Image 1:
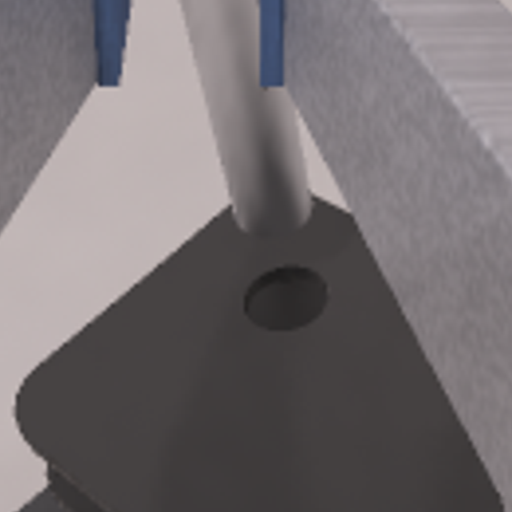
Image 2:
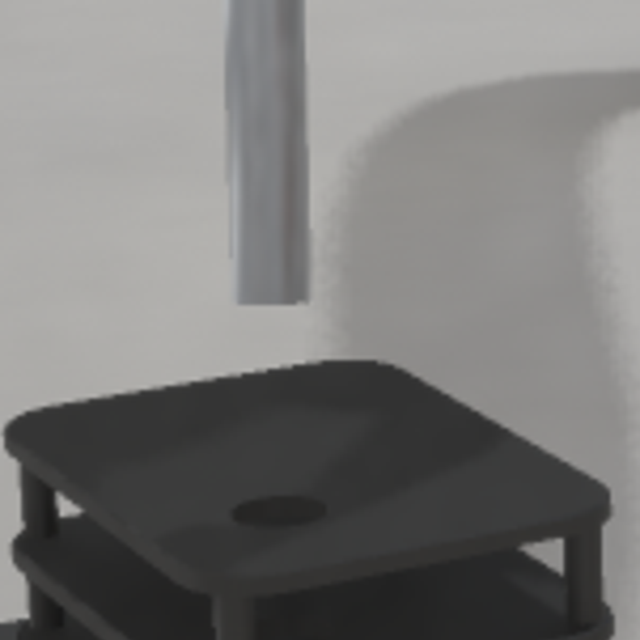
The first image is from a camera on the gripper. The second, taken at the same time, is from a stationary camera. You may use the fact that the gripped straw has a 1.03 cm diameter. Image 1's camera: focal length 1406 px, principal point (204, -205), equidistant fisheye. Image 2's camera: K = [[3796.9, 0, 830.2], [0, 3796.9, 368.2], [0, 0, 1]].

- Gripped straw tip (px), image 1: (272, 206)
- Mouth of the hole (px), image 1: (285, 298)
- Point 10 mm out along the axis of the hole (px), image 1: (274, 253)
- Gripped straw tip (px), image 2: (271, 300)
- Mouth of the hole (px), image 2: (279, 511)
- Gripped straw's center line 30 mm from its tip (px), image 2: (265, 65)
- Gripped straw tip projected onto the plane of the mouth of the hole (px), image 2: (280, 494)
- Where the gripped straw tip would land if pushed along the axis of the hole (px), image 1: (303, 329)
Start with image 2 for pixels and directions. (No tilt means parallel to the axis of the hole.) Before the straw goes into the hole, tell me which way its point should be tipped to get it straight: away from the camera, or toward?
Away
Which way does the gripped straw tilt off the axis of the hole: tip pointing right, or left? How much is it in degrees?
Left, 1 deg
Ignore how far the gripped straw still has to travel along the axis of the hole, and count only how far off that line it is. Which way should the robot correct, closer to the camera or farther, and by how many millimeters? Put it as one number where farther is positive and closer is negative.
-7 mm
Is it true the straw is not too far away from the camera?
No
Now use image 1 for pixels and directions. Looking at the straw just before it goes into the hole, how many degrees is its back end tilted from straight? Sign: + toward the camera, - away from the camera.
+8°
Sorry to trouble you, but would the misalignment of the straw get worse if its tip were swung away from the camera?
Yes
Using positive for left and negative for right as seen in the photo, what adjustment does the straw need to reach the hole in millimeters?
+1 mm
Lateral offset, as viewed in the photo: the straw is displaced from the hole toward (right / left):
Right
